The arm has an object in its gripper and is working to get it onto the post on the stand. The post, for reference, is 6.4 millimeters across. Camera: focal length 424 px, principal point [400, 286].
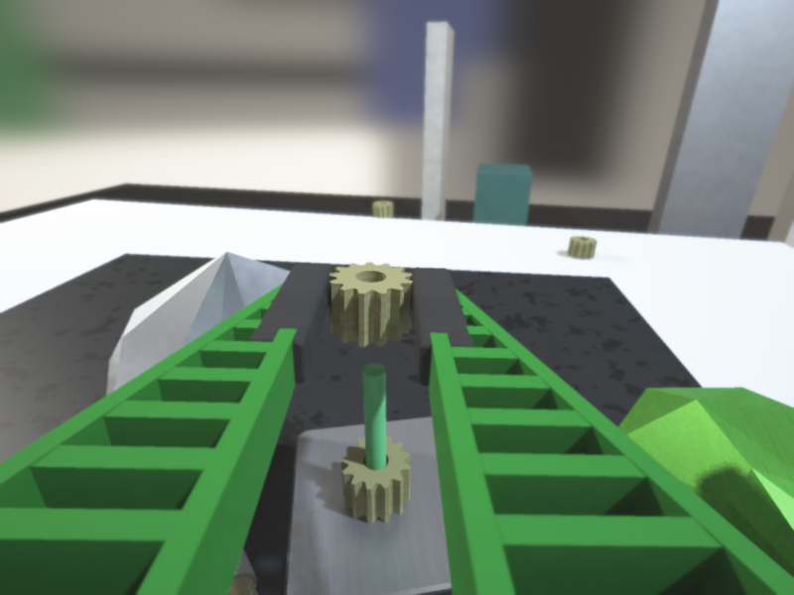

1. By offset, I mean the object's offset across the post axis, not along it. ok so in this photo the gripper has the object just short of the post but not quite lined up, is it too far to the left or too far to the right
too far to the left
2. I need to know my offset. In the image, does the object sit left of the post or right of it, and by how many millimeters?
Left of it, 0.7 mm
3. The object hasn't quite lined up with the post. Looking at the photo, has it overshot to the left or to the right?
It has overshot to the left.
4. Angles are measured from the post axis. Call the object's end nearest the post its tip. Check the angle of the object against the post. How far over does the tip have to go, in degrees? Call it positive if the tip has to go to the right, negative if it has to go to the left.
+2.1°
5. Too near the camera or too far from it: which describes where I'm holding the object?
Too far from it.
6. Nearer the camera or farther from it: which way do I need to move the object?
Nearer the camera.
